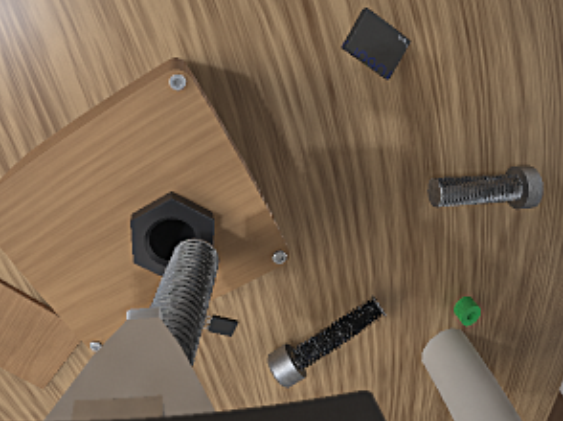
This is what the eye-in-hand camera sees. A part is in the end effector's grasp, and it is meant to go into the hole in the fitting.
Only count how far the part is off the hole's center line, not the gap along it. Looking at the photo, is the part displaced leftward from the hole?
No

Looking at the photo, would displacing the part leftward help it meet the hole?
Yes

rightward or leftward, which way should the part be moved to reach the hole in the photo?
leftward

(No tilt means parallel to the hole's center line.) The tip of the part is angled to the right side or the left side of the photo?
It is angled to the right side.

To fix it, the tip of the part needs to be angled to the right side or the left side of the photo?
It needs to be angled to the left side.

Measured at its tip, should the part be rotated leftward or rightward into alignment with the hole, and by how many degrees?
Leftward, 12°

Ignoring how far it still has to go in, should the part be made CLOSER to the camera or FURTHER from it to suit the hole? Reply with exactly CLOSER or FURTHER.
CLOSER

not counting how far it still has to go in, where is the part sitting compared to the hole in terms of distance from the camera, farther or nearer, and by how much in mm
farther, 3.4 mm

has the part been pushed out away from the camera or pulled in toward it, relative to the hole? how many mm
pushed out away from the camera, 3.4 mm
